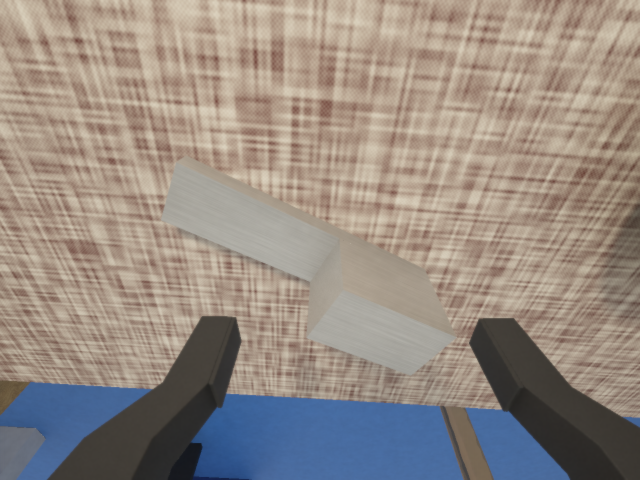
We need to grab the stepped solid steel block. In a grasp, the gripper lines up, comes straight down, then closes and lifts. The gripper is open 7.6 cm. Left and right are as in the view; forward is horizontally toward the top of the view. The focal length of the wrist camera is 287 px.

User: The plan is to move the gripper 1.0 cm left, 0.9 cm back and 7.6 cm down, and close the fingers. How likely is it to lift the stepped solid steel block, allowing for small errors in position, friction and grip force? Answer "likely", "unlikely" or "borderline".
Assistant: unlikely
